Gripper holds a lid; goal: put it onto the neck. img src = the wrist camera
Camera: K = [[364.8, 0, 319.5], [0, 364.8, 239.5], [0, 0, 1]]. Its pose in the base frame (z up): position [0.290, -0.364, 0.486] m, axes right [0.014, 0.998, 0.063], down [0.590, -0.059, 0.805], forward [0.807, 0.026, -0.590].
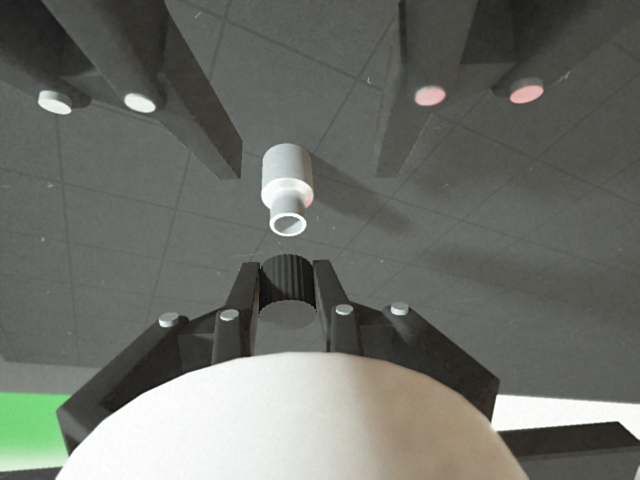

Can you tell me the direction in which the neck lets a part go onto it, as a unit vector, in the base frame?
[0.00, 0.00, -1.00]
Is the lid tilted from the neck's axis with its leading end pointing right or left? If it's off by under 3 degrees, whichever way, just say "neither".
neither
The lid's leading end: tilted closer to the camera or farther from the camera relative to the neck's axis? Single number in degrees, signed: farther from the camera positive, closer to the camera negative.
6
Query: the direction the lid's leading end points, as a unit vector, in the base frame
[0.10, -0.02, -0.99]
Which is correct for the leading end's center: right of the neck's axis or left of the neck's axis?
left
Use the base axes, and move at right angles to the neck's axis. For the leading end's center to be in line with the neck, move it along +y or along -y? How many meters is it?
+y, 0.001 m
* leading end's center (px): [286, 270]
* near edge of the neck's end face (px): [288, 213]
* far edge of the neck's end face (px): [288, 236]
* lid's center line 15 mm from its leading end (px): [287, 305]
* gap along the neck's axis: 0.022 m
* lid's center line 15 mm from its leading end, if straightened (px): [287, 307]
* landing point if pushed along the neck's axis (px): [286, 224]
